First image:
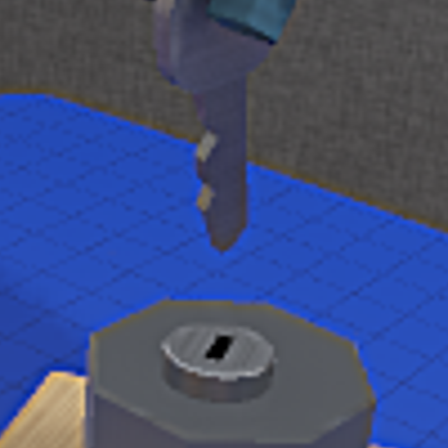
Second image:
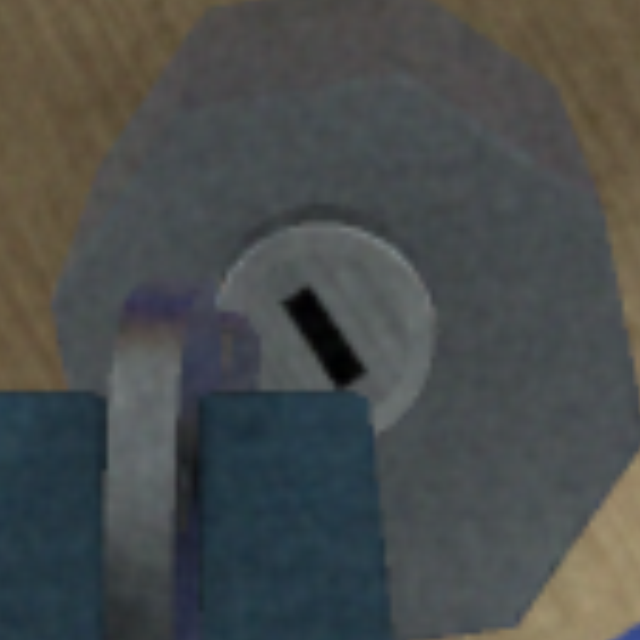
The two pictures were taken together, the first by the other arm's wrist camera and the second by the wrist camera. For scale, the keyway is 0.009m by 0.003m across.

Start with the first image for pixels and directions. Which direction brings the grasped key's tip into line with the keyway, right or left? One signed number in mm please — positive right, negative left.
1.5
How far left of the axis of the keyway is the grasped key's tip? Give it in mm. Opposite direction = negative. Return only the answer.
1.5
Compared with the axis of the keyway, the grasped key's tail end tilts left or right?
Left
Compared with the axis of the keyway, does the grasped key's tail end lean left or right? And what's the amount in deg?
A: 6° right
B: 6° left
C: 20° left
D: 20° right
B
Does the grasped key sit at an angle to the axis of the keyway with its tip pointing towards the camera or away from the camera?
Away
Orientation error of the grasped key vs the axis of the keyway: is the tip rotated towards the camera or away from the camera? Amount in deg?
11° away
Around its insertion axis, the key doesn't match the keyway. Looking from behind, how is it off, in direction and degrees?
Clockwise by 34°
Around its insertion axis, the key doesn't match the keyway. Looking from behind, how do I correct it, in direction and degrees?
Counter-clockwise by 34°
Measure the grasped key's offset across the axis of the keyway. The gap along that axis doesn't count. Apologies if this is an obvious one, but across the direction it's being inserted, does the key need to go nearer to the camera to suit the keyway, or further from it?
further
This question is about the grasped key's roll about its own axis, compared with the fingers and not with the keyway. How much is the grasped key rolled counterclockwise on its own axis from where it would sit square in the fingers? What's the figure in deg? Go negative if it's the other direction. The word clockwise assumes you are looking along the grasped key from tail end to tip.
-2
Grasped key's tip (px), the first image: (222, 246)
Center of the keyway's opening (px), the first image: (219, 347)
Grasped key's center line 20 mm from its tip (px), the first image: (220, 140)
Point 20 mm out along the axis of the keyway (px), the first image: (231, 243)
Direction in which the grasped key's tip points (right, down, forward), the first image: [0.04, 0.71, 0.70]
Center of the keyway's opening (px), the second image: (324, 337)
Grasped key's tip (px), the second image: (242, 351)
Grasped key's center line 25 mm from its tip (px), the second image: (200, 417)
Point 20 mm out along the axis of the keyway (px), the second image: (322, 435)
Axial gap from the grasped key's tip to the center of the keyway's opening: 23.8 mm
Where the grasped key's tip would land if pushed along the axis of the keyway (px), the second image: (254, 246)
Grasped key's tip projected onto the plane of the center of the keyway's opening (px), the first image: (208, 373)
